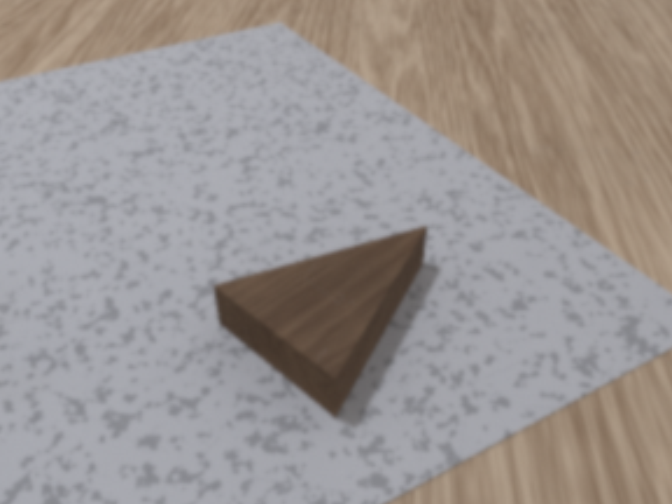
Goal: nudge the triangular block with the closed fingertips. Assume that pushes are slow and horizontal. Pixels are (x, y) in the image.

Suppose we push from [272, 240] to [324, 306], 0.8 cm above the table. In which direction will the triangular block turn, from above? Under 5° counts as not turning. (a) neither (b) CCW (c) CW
a
